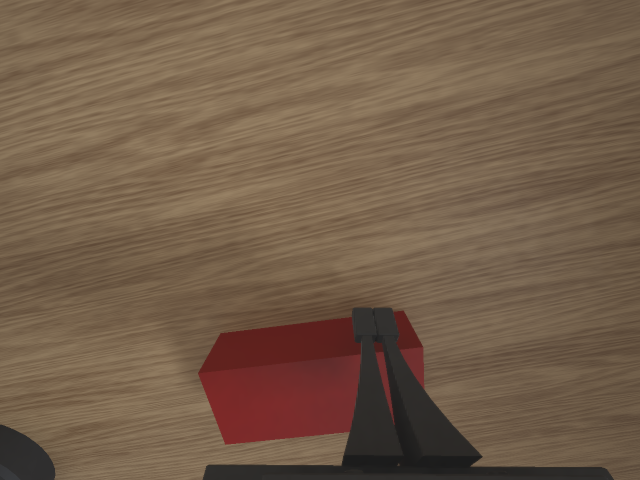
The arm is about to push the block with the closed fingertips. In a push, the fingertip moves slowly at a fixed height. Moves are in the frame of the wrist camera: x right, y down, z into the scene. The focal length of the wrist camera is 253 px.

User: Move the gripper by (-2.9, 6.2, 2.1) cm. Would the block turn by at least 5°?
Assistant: Yes.
